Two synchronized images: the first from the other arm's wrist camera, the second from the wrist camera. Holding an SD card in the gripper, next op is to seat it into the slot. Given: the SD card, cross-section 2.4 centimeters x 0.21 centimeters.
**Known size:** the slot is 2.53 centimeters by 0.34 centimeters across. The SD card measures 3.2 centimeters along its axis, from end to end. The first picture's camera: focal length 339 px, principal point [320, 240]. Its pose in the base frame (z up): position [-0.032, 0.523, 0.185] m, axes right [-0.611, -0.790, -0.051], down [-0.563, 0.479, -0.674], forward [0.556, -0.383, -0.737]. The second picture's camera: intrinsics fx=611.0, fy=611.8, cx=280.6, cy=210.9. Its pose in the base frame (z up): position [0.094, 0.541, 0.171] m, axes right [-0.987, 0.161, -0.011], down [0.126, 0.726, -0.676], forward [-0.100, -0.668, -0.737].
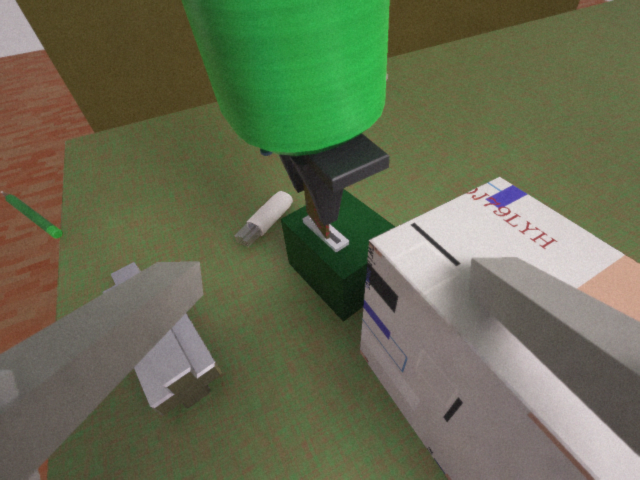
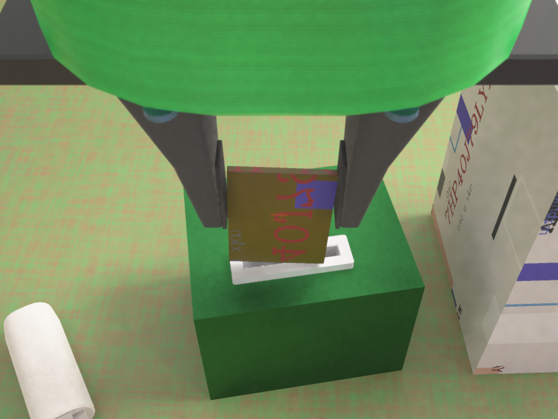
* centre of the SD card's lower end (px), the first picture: [317, 225]
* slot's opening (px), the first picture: [324, 229]
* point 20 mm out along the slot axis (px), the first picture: [323, 203]
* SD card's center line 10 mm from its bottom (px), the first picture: [316, 213]
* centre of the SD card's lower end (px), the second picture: [276, 259]
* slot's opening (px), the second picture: [290, 256]
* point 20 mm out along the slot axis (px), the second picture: [290, 203]
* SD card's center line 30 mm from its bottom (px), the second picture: [282, 177]
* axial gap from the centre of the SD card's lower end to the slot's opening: 2 mm
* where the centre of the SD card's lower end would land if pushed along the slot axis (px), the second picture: [276, 264]
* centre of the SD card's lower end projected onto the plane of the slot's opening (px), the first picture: [317, 227]
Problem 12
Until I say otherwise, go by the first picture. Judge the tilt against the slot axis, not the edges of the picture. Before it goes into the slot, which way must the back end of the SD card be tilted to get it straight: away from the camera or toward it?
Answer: The back end must be tilted 4° away from the camera.
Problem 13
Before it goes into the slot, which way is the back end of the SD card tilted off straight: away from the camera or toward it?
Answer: The back end is tilted 4° toward the camera.
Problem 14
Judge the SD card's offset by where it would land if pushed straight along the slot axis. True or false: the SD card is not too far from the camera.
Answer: False
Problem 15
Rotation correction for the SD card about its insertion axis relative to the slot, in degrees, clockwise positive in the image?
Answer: -9
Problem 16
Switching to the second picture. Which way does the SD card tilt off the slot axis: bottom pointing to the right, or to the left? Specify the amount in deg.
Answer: left, 3°
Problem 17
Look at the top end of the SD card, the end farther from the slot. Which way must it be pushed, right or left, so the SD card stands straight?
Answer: Left
